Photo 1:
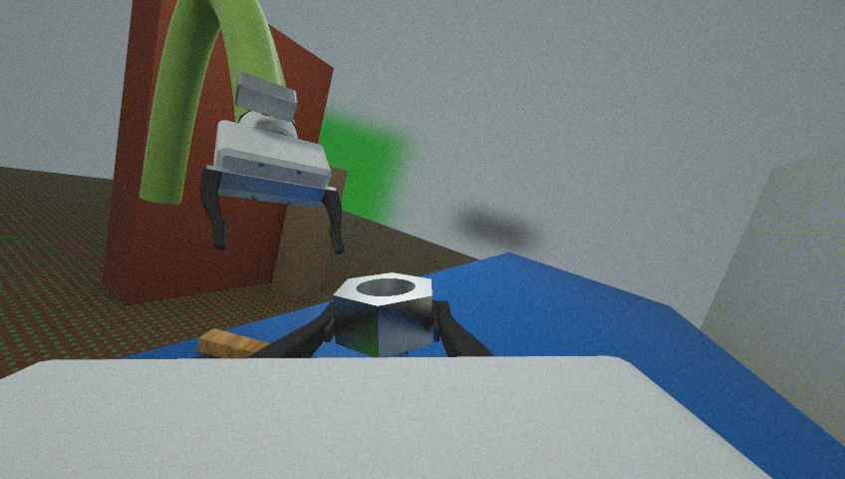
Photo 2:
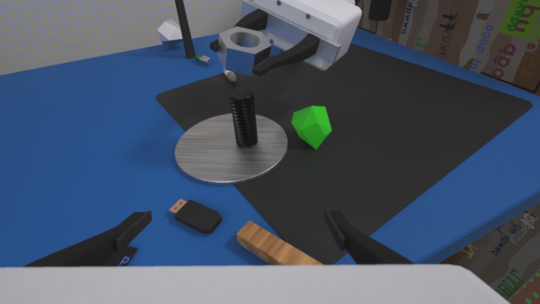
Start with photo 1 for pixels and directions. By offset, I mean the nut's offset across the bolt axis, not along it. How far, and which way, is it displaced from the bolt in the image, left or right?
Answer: 6.7 mm left
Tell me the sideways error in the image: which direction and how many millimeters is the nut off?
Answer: Left, 6.7 mm
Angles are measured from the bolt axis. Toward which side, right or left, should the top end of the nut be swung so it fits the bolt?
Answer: right
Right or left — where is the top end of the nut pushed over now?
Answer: It is pushed over to the left.
